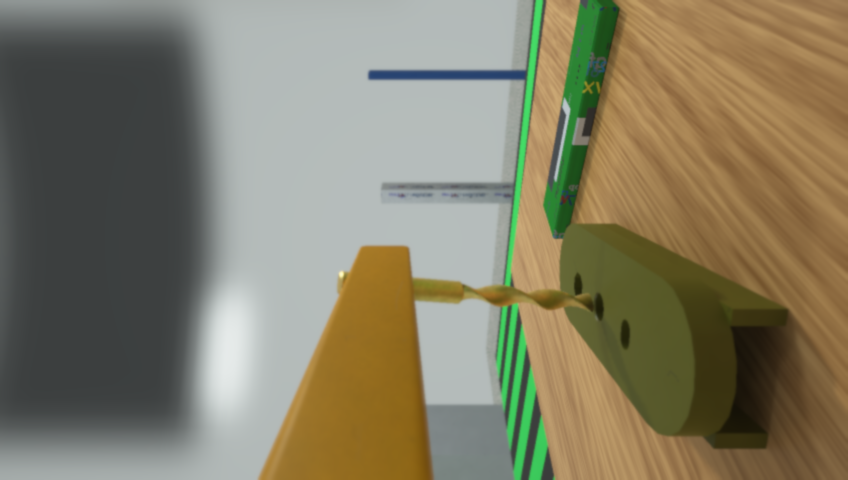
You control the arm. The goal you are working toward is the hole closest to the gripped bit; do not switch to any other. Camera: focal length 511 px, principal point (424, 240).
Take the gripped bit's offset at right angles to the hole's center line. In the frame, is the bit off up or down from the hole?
up

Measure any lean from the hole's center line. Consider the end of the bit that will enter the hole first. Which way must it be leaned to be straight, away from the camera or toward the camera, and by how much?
Toward the camera, 17°

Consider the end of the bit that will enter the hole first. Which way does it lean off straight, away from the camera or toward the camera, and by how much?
Away from the camera, 17°

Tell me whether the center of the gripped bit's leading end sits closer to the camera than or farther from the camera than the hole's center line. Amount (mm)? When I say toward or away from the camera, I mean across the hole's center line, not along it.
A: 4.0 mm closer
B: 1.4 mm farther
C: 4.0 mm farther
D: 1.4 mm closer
B

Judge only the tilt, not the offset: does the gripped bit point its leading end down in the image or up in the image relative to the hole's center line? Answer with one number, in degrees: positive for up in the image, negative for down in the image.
-4

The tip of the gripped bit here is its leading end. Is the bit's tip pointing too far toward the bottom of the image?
Yes

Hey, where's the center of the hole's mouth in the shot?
(598, 307)

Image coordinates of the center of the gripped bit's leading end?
(589, 302)

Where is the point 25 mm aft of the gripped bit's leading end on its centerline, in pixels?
(499, 295)

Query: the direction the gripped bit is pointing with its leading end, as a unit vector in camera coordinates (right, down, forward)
[0.96, 0.10, 0.28]

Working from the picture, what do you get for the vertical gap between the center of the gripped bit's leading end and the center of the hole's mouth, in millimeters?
1.7

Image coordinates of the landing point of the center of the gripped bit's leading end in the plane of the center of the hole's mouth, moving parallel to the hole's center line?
(596, 302)
